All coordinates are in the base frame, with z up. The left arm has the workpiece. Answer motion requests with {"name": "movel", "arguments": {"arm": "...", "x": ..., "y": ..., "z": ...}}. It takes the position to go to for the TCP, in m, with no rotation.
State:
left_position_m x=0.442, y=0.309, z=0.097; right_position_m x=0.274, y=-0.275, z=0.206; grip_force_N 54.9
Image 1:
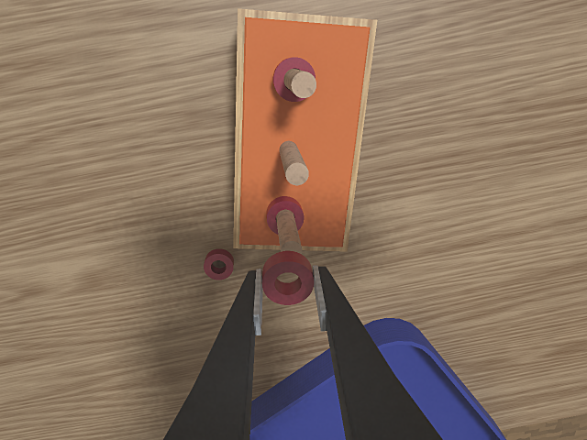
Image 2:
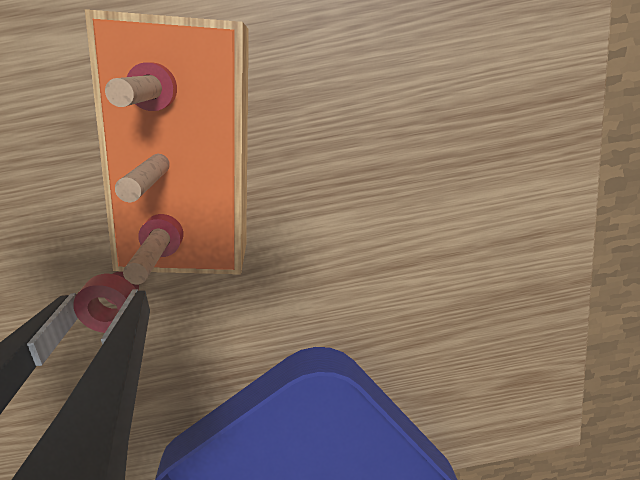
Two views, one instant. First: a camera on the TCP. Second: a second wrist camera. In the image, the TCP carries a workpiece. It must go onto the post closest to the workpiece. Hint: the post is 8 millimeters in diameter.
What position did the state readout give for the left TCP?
x=0.442, y=0.309, z=0.097
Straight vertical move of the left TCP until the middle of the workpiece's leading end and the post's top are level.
{"name": "movel", "arguments": {"arm": "left", "x": 0.442, "y": 0.309, "z": 0.082}}
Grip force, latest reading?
54.9 N
